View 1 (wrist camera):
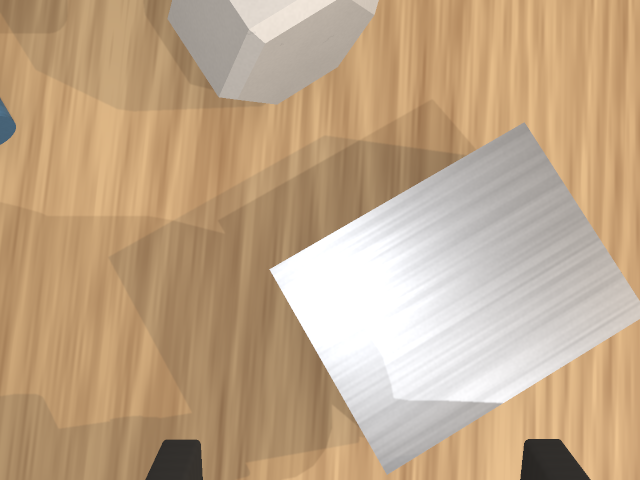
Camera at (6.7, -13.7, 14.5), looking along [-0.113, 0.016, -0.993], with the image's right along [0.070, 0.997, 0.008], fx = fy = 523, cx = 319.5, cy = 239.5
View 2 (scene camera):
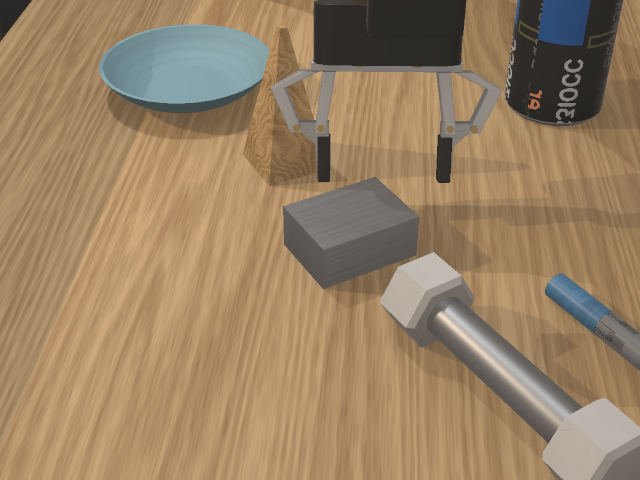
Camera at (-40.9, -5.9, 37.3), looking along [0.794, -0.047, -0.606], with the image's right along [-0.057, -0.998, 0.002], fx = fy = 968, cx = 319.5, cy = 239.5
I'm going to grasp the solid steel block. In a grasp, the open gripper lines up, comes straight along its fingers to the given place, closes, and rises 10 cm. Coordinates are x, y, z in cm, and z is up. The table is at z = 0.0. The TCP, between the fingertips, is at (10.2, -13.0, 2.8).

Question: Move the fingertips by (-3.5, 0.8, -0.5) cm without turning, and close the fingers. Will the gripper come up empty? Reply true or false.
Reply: true
